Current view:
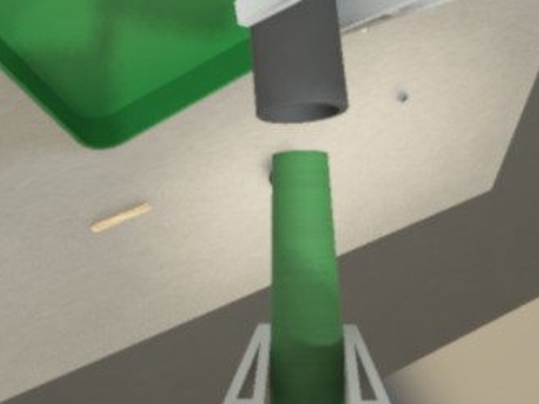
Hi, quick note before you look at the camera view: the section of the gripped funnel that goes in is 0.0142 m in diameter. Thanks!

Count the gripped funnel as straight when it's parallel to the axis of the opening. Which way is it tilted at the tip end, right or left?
right
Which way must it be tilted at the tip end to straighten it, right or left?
left
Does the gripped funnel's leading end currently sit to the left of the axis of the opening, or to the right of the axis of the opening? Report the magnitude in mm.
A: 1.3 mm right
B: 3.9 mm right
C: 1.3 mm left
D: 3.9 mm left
C
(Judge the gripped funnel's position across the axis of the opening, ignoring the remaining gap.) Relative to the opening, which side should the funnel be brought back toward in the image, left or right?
Right
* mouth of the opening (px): (302, 113)
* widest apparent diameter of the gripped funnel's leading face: 56 px
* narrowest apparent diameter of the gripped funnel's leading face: 9 px
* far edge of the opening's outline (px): (303, 121)
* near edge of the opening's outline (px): (302, 105)
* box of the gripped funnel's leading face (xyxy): [272, 149, 328, 158]
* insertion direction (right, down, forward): [-0.09, -0.96, 0.28]
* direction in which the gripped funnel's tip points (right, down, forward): [-0.03, -0.96, 0.28]
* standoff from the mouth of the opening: 8.0 mm
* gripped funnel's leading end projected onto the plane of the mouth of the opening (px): (296, 115)
